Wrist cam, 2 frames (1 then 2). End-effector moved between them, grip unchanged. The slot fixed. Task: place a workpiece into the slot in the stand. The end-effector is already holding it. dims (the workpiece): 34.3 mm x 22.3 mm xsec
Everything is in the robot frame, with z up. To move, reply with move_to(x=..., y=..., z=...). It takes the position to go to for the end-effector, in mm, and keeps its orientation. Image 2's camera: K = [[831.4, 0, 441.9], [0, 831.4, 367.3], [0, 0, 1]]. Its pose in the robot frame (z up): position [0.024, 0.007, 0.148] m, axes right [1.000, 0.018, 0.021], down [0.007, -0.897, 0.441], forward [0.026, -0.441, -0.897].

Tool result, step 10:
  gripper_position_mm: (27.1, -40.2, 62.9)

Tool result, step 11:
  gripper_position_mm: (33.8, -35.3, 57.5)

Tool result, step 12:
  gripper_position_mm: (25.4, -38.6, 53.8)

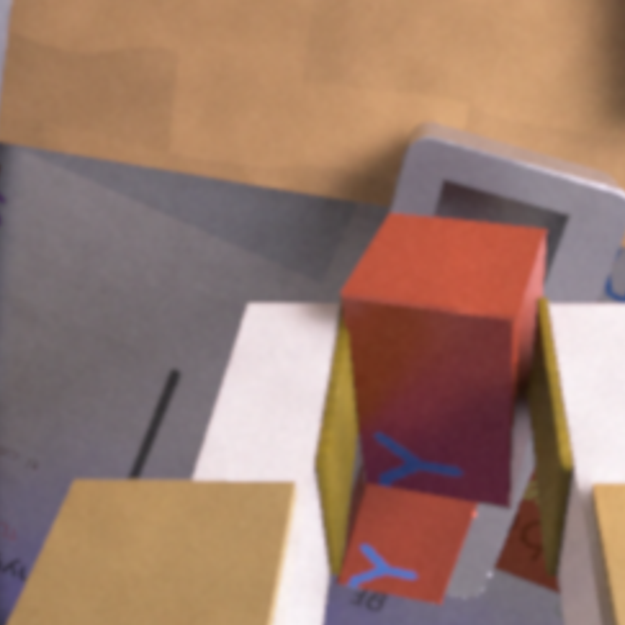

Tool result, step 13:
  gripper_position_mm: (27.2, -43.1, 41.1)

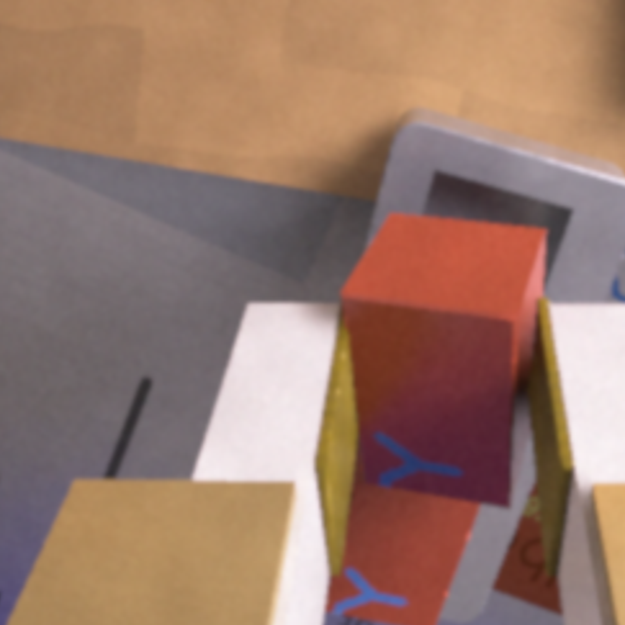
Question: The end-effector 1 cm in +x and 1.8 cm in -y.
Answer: move_to(x=37.2, y=-61.1, z=41.1)

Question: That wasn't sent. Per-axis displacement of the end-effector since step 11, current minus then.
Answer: (-6.6, -7.8, -16.4)

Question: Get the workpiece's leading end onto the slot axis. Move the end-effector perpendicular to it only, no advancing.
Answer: move_to(x=28.8, y=-44.3, z=41.1)
